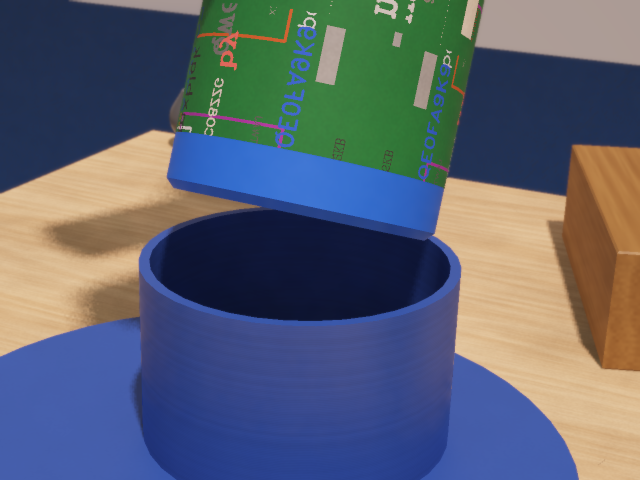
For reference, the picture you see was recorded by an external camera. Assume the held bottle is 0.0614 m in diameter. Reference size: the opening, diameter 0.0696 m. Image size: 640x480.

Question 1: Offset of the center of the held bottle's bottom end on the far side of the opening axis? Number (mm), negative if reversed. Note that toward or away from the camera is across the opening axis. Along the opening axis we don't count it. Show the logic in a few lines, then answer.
Bottom at (299, 214), opening at (300, 258)
Gap along the axis ≈ 12.2 mm
Pushed straight in, it lands at (297, 264)
Its miss has a component of 6.3 px closer to the camera
Scale that way ≈ 1.6 px/mm
Offset = 6.3 / 1.6 = 3.9 mm
=> -3.9
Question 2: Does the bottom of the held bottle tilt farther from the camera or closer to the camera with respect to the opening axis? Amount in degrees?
closer, 19 degrees
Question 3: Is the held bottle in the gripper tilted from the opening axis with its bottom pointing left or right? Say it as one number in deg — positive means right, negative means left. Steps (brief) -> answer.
Bottom at (299, 214)
30 mm back along its center line: (326, 83)
If it were straight, that would be at (302, 83)
The difference has a component of 24.4 px right
At about 4.54 px/mm, that's 24.4 / 4.54 = 5.4 mm
Its rear end leans asin(5.4 / 30) = 10° that way, so its bottom points left
=> -10
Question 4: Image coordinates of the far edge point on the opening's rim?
(301, 209)
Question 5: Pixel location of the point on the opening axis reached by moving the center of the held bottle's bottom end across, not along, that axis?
(301, 208)
